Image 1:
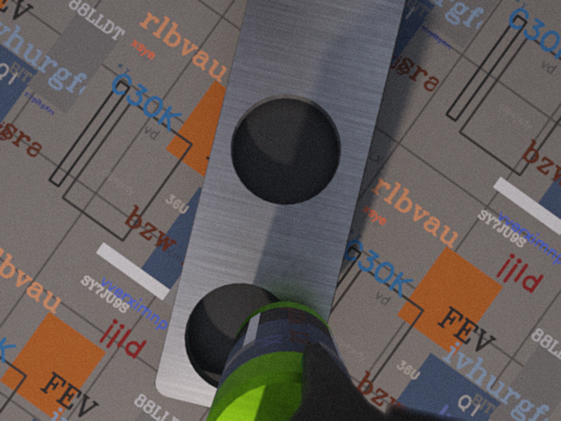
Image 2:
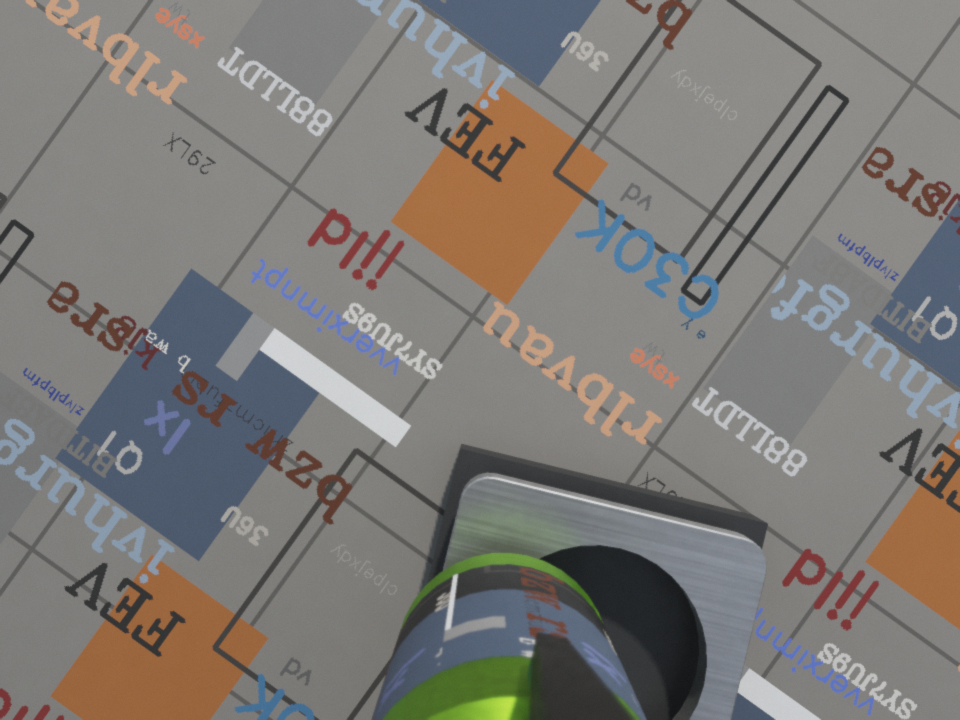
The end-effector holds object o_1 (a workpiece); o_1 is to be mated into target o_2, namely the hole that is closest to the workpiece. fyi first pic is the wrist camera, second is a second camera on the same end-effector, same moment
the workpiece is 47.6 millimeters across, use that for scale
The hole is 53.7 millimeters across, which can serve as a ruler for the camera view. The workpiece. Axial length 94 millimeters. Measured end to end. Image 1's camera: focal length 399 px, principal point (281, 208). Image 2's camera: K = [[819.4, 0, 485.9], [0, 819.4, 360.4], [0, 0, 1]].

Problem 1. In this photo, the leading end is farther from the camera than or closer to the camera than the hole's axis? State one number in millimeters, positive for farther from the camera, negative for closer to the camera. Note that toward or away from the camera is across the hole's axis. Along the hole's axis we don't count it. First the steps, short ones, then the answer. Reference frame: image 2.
Image 2: leading end at (502, 656), hole at (593, 658)
Image 1: leading end at (284, 351), hole at (239, 338)
Let g be the gap along the axis, d the offset away from image 2's camera, and s the offset to the right in image 2
s ≈ -20.4 mm
In image 2 it looks -7.0 mm out along the axis: 0.36 g + 0.92 d + 0.13 s = -7.0
In image 1 it looks -0.3 mm out along the axis: 0.32 g - 0.82 d + 0.47 s = -0.3
Solving: g = 8.4 mm, d = -8.0 mm
Answer: -8.0
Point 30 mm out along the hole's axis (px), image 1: (232, 362)
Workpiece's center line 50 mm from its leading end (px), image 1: (285, 404)
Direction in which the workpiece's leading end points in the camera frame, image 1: [0.00, 0.00, 1.00]
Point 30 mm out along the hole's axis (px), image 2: (613, 713)
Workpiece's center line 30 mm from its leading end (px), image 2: (505, 713)
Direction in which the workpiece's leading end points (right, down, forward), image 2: [0.00, 0.00, 1.00]
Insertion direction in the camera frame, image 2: [0.00, 0.00, 1.00]
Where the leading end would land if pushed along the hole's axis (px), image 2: (501, 643)
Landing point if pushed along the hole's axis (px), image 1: (284, 345)
